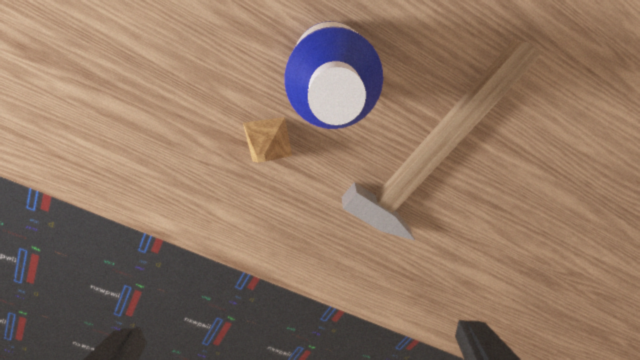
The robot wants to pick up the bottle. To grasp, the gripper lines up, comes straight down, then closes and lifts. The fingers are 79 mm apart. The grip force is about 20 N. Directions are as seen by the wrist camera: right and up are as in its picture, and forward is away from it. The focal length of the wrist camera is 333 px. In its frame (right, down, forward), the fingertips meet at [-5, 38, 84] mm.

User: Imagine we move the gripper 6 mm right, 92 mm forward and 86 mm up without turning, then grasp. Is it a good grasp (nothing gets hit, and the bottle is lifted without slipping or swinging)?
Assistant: Yes

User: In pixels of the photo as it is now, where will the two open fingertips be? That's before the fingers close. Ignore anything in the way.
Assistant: [246, 92] and [395, 87]

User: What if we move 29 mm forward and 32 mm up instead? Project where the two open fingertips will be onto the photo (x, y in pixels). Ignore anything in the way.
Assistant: [190, 200] and [421, 194]

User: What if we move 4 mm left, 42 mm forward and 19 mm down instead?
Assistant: [192, 331] and [400, 327]

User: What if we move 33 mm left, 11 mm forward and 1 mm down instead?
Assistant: [48, 319] and [323, 313]

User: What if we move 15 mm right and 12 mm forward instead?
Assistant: [216, 315] and [489, 309]

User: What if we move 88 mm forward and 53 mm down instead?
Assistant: [233, 358] and [386, 355]

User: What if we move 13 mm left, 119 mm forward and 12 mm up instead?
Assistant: [226, 225] and [355, 221]
